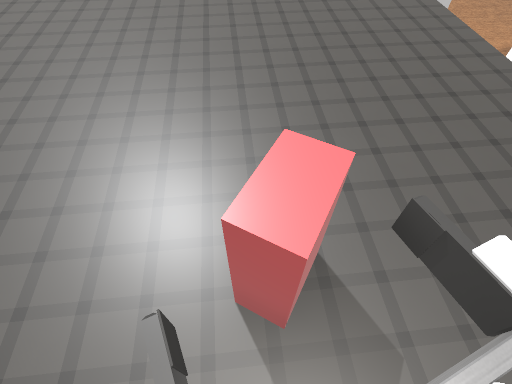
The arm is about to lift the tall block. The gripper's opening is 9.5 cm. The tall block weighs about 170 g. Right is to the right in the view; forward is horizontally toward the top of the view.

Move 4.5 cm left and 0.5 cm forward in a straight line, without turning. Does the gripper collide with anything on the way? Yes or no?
Yes
